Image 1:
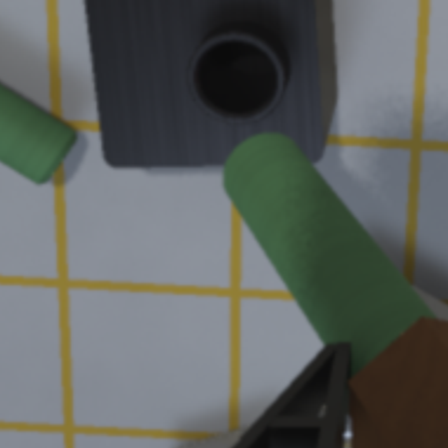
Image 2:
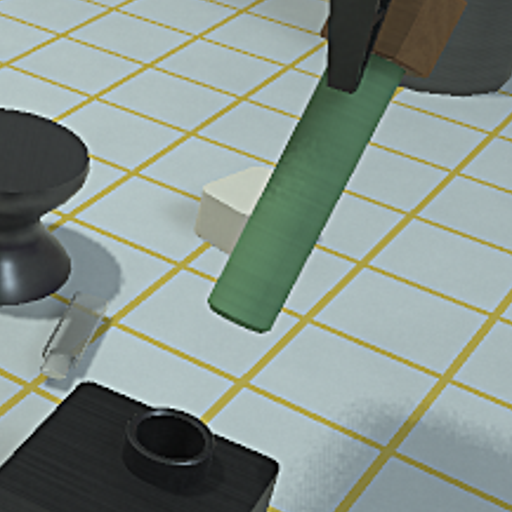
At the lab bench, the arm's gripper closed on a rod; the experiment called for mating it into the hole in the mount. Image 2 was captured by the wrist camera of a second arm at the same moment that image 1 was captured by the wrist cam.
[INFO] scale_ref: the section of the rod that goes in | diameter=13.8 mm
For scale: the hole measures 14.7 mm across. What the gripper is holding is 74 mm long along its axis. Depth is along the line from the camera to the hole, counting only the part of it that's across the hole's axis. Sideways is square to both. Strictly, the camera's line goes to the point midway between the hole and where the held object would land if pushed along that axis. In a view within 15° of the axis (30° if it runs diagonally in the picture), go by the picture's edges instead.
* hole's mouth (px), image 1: (236, 79)
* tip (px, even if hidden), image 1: (260, 167)
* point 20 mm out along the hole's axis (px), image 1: (214, 122)
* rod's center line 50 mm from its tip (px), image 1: (392, 349)
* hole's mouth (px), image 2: (171, 434)
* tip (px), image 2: (235, 320)
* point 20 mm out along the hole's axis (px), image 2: (188, 359)
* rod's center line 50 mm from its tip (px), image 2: (352, 94)
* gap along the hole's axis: 0.027 m
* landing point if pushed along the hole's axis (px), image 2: (210, 423)
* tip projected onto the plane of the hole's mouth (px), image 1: (284, 104)
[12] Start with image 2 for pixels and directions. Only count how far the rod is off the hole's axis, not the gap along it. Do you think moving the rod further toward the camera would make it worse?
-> No
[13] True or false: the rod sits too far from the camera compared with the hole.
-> True
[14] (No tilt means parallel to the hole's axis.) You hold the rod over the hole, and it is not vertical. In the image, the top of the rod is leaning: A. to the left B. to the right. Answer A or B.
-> B
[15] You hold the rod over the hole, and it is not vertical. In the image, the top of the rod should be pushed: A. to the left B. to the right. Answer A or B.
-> A
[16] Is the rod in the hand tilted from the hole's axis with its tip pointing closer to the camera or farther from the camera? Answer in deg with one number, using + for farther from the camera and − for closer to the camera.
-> -26.5
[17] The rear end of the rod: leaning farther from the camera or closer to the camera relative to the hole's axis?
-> farther
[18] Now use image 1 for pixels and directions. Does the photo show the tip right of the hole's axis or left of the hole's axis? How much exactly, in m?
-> right, 0.010 m
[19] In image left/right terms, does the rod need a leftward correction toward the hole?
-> Yes
